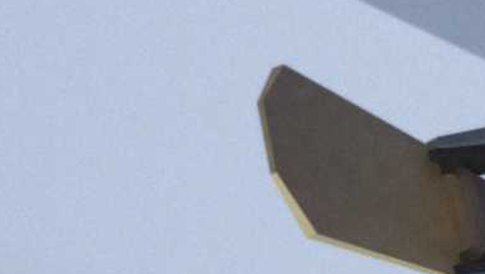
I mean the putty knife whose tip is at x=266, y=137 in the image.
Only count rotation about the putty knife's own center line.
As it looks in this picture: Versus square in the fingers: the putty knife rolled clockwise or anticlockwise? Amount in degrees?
Anticlockwise, 4.8 deg
